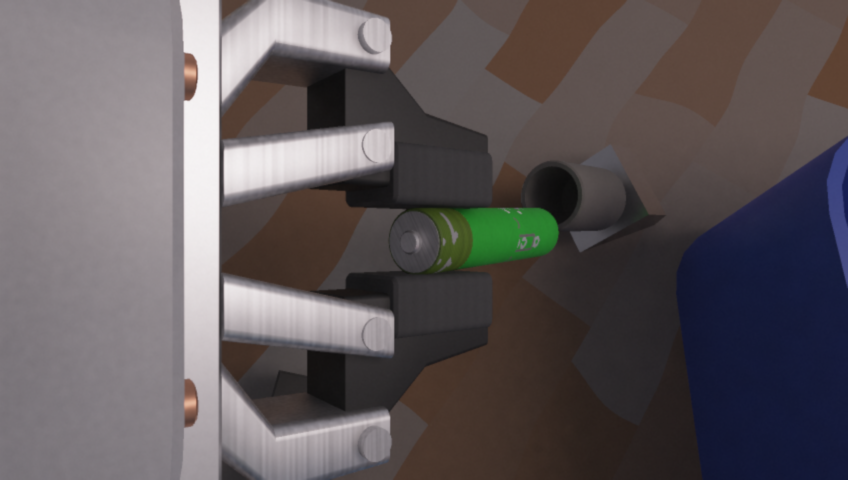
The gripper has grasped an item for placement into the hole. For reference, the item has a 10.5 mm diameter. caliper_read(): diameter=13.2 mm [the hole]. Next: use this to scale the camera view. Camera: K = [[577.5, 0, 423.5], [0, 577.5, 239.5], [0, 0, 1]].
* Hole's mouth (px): [550, 196]
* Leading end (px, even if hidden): [536, 232]
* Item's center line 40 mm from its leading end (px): [428, 240]
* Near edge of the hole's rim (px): [578, 196]
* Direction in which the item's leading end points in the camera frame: [0.58, -0.05, 0.81]
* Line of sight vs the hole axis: 29°
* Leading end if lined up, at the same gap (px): [536, 195]
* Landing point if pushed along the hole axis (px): [549, 232]

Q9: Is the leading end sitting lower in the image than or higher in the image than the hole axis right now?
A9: Lower

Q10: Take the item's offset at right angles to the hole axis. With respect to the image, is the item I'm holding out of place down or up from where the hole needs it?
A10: down

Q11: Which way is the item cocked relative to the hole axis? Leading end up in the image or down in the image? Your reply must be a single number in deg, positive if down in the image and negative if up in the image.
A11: -1

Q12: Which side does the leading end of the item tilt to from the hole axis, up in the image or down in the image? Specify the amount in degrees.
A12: Up, 1°
